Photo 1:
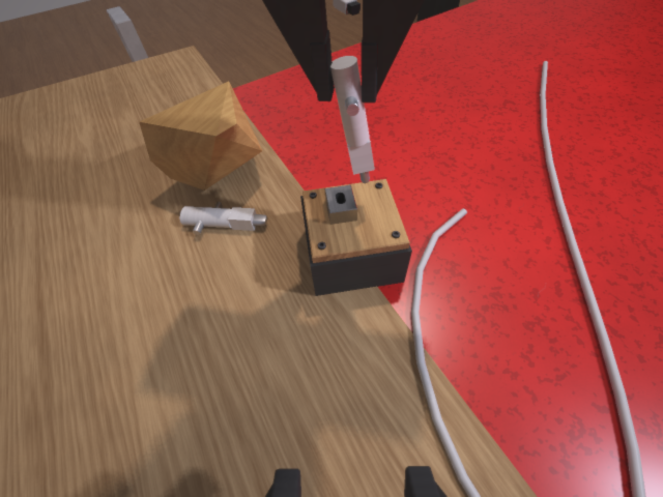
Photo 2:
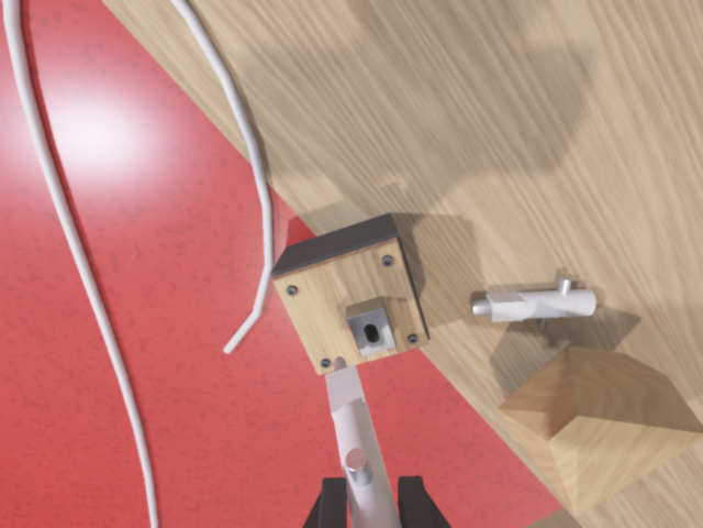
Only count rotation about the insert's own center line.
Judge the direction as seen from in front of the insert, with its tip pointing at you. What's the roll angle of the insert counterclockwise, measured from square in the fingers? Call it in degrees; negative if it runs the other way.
-13
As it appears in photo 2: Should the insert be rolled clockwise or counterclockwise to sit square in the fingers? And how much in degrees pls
clockwise, 13°
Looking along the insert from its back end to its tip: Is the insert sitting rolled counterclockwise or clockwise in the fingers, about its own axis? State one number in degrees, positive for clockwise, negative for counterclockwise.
-13
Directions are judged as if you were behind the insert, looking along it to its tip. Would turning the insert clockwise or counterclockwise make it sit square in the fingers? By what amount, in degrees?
clockwise, 13°
